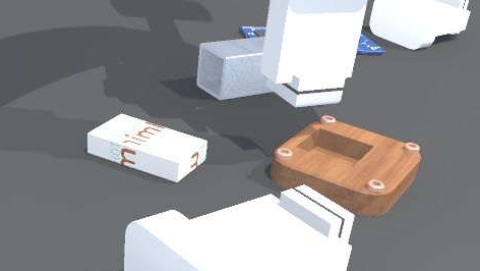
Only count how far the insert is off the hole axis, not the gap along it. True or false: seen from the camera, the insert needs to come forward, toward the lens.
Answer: True
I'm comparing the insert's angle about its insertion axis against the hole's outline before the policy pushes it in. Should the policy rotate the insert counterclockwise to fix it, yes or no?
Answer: Yes.
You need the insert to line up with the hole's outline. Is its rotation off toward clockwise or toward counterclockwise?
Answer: It's off toward clockwise.
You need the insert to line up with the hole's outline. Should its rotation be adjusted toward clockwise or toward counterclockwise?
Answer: It should be adjusted toward counterclockwise.
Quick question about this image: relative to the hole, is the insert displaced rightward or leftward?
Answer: It's displaced leftward.
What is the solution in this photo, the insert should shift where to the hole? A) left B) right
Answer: B
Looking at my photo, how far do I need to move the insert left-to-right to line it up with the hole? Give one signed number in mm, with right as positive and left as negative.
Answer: +16.3 mm
